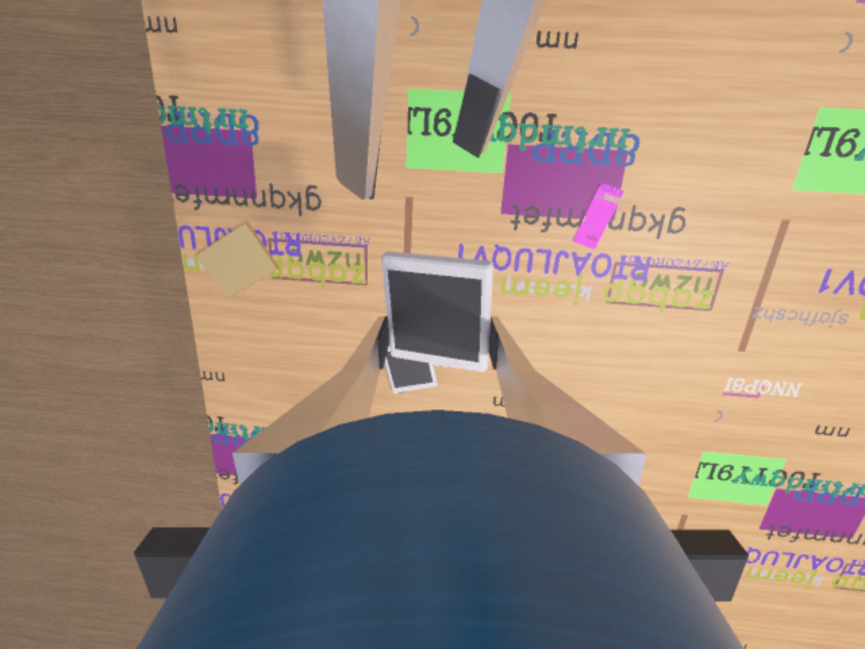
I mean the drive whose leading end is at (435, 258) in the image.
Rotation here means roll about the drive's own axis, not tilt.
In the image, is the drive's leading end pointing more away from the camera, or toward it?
toward
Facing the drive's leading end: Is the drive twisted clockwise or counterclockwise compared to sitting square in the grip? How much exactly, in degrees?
17° clockwise
